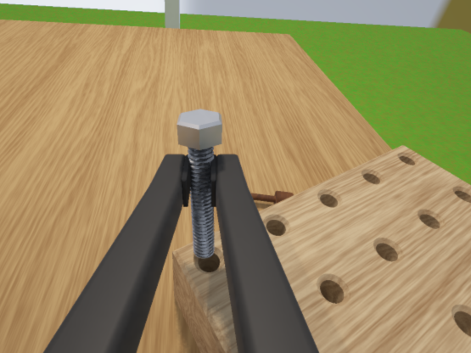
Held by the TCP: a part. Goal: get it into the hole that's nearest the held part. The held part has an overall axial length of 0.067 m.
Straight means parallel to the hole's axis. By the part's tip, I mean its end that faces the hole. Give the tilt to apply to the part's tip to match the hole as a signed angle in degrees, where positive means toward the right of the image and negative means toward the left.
-5°
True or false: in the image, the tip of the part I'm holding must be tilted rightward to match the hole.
False
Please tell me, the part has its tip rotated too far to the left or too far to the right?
Too far to the right.
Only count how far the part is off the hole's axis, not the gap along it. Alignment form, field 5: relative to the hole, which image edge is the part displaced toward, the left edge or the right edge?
Left edge
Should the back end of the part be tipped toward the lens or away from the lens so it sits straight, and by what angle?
Toward the lens, 10°
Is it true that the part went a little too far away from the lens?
Yes
